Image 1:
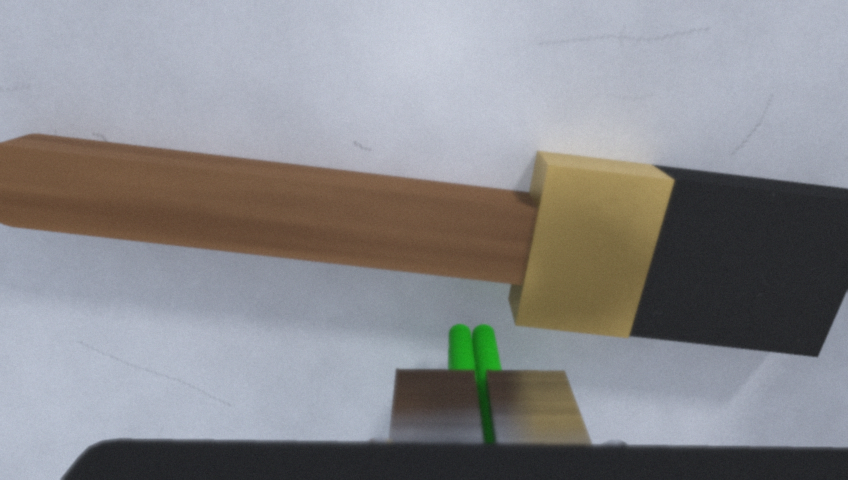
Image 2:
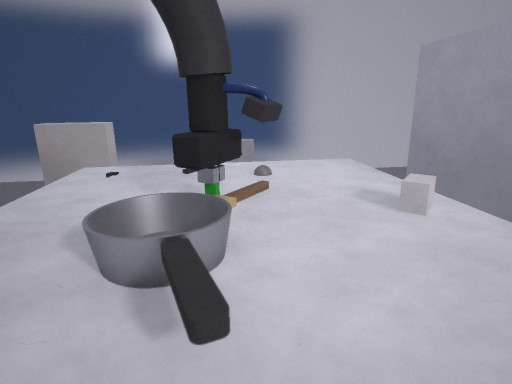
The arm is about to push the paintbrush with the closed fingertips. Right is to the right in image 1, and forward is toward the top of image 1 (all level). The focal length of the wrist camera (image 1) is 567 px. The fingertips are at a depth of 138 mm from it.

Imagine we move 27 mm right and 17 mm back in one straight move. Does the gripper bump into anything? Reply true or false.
false

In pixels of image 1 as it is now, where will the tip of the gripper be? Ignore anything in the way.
(573, 421)

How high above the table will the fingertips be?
8 mm
